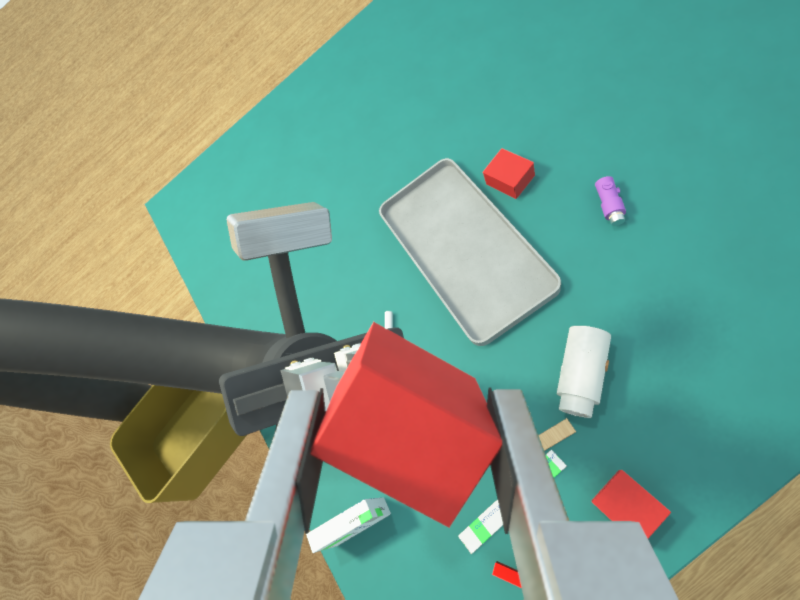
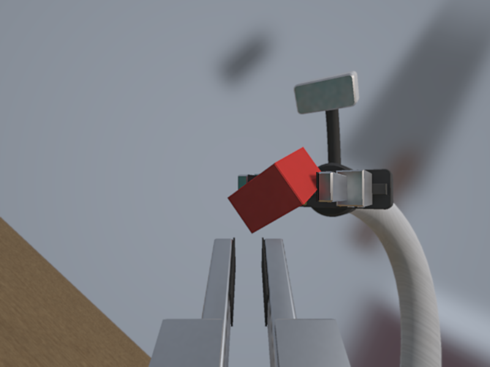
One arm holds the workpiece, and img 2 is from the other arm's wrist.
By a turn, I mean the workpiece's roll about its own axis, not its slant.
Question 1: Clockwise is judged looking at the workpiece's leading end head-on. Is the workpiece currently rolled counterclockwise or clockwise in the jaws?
counterclockwise
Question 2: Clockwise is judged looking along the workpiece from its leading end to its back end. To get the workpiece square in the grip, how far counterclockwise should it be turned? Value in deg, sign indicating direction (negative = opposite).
-30.0
